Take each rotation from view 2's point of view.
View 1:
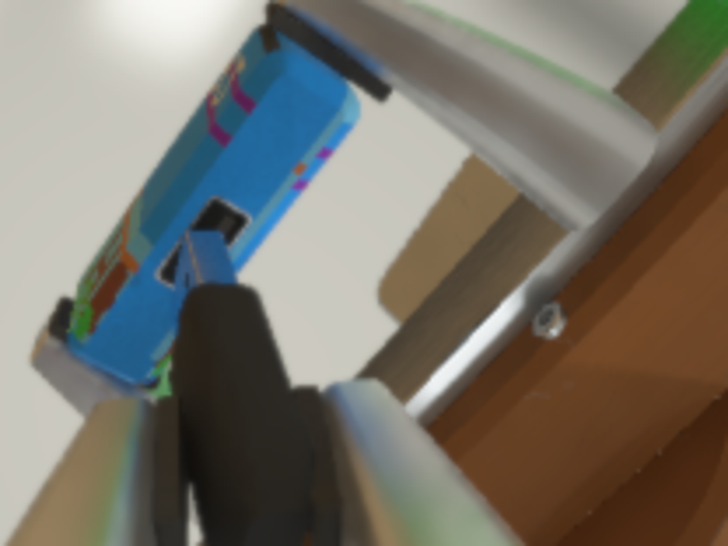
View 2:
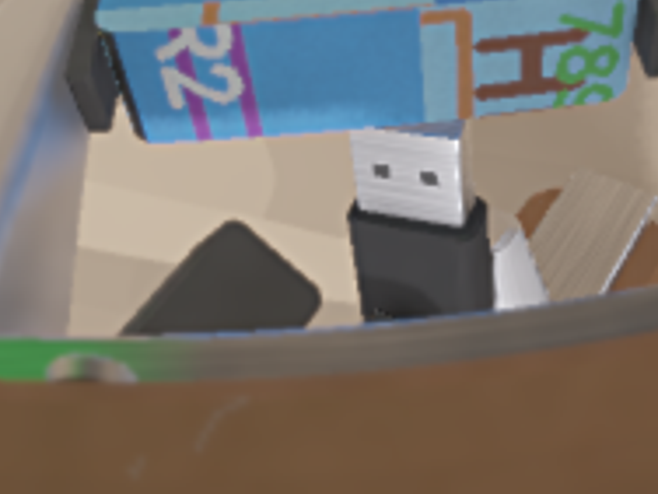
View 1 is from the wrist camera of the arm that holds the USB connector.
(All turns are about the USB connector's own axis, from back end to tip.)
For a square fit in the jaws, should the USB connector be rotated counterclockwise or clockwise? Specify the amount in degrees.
Clockwise, 15.0 degrees
